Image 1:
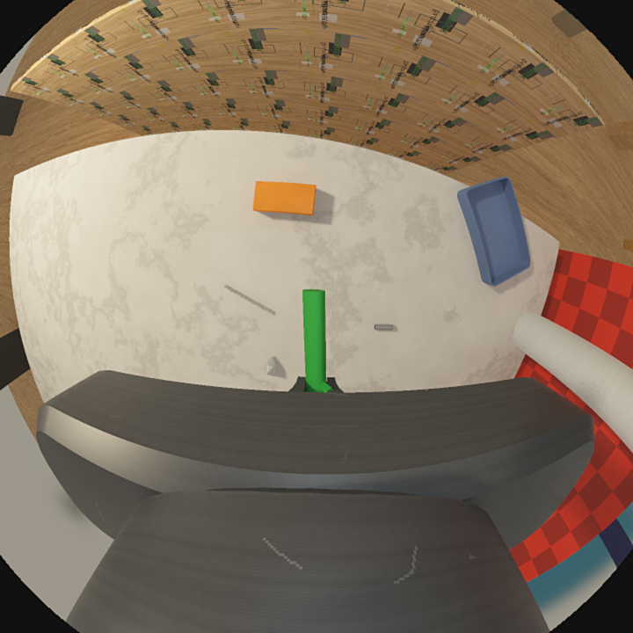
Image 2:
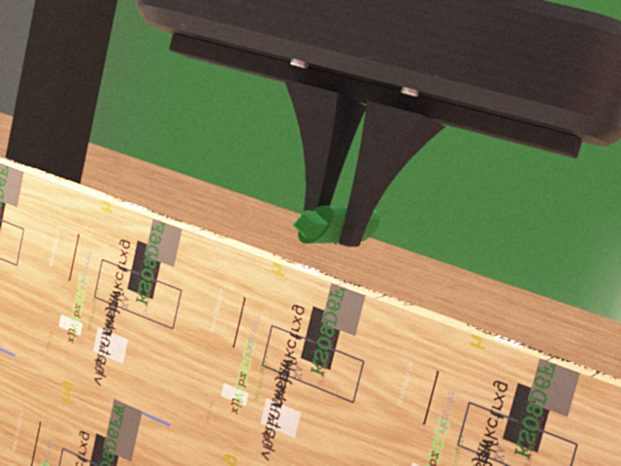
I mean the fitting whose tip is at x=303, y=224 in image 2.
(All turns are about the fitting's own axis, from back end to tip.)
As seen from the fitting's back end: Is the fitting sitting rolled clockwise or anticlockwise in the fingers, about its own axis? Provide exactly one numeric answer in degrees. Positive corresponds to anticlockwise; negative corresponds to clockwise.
27
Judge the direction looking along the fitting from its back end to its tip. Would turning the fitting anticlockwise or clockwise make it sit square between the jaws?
Clockwise
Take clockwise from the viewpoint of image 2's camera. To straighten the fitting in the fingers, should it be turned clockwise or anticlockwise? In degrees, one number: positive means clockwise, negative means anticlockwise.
-27
